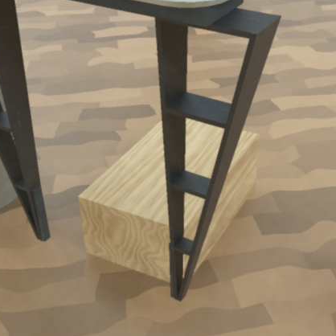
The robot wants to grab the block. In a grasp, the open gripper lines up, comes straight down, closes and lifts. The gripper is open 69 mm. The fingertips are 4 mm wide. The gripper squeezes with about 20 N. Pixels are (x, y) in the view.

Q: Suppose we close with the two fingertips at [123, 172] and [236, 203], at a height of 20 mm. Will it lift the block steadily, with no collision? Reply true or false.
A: true
